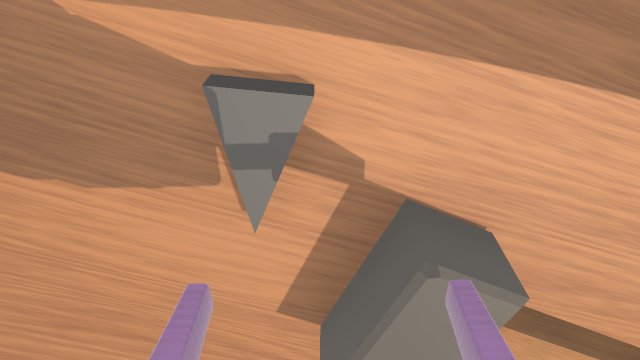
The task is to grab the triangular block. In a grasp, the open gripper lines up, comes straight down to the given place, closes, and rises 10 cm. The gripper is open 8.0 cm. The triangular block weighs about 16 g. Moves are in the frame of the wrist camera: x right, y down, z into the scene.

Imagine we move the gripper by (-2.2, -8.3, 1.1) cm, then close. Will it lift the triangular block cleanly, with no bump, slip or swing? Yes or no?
No

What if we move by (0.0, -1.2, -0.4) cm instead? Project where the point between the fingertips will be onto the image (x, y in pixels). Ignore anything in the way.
(328, 260)

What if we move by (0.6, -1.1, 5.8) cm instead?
(339, 237)

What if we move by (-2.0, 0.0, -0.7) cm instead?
(268, 298)
